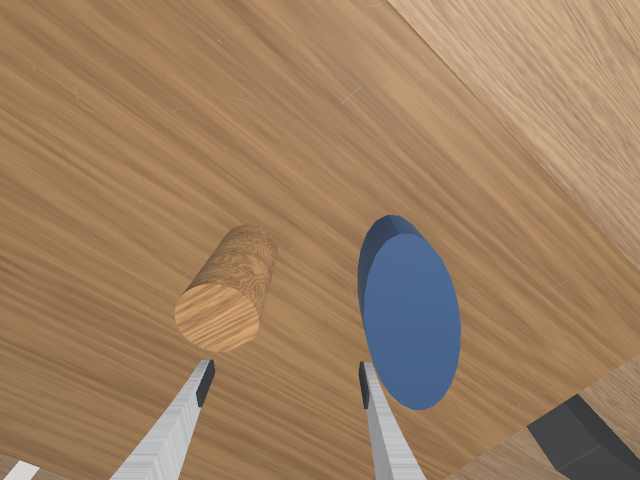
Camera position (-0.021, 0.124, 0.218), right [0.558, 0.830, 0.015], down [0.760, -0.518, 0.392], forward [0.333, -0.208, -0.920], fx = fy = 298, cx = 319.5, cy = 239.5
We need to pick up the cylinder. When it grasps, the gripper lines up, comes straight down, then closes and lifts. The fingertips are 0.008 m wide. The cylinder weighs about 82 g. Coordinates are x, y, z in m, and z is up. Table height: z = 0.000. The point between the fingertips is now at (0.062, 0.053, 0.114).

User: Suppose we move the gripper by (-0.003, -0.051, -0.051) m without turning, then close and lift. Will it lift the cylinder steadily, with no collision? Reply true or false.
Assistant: false
